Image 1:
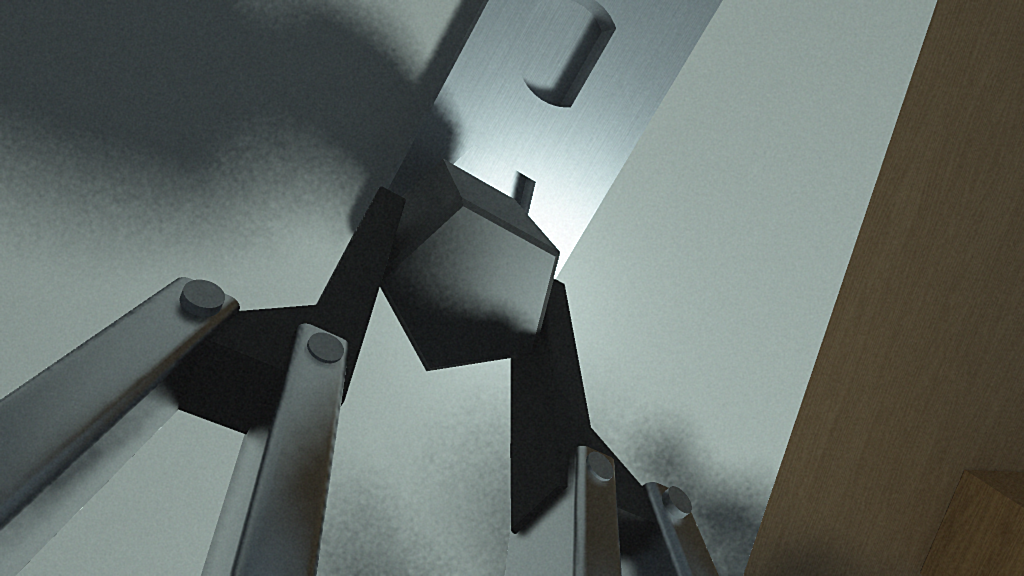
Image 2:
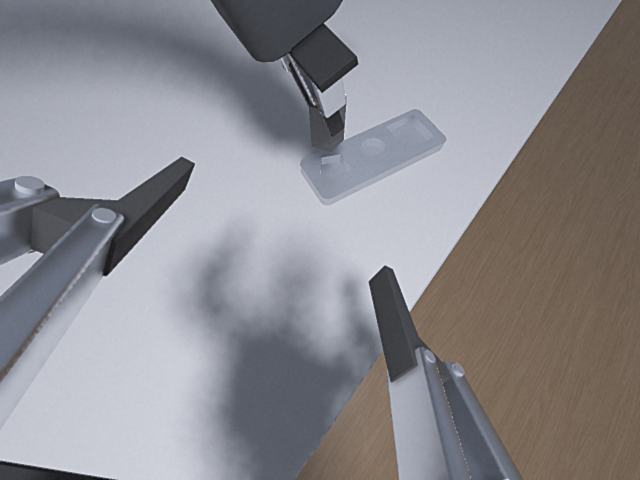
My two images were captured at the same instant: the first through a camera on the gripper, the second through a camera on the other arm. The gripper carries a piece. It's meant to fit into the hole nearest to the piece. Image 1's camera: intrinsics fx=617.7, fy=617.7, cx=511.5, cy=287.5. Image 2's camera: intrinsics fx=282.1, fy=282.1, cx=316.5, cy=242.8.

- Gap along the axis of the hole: 31.7 mm
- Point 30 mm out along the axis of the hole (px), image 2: x=336, y=147
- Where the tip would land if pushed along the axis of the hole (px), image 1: x=438, y=204
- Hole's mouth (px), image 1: x=480, y=208
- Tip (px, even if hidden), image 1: x=451, y=226
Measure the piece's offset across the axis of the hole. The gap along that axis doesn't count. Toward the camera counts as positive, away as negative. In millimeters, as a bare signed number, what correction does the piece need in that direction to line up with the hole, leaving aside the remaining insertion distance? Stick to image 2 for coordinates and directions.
6.7
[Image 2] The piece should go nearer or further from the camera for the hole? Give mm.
Nearer, 6.7 mm.
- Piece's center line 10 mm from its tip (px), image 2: x=326, y=132
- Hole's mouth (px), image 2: x=334, y=166
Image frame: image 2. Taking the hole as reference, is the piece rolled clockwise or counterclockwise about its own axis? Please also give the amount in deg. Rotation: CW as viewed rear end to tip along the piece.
0 degrees
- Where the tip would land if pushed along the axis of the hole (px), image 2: x=325, y=161
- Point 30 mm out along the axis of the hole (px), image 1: x=499, y=229
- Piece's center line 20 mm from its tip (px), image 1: x=458, y=248
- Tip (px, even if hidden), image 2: x=326, y=140
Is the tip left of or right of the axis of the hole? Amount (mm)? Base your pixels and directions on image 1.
12.6 mm left
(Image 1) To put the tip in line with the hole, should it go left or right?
Right
